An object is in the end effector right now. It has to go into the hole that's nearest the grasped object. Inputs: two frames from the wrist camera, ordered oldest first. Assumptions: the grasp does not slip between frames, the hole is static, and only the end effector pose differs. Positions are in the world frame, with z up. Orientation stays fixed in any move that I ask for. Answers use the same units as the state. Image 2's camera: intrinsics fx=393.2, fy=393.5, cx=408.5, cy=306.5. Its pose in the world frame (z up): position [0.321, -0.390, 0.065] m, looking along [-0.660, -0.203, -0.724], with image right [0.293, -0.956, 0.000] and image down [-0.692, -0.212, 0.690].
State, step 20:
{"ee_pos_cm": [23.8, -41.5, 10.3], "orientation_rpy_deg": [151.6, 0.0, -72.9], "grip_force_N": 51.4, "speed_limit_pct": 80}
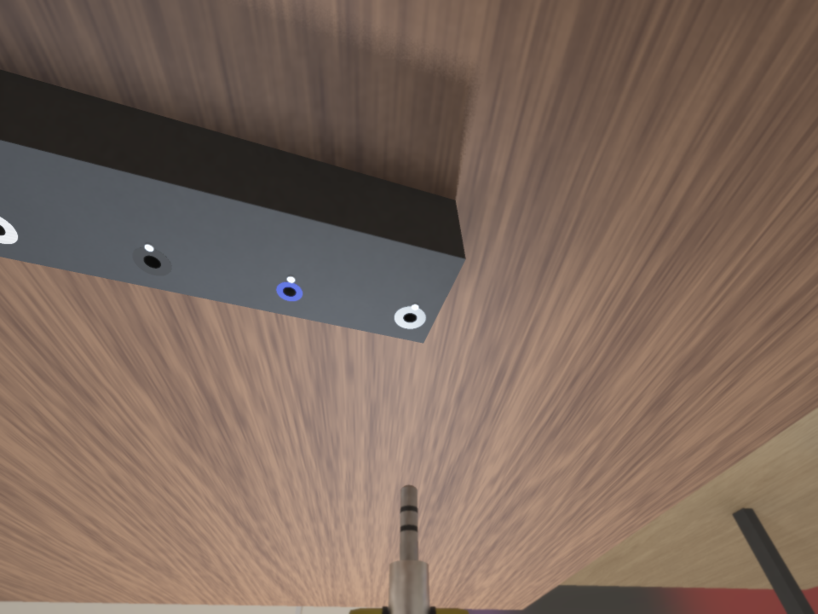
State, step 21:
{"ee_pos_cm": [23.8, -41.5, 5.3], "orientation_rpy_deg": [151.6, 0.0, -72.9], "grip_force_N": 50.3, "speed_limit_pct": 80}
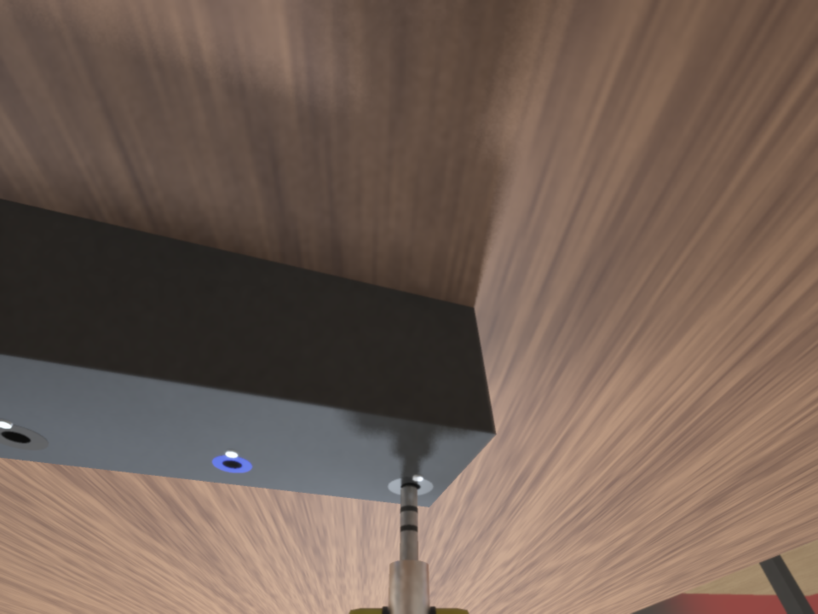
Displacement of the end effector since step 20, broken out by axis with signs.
[0.0, 0.0, -5.0]
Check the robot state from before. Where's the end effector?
[23.8, -41.5, 5.3]
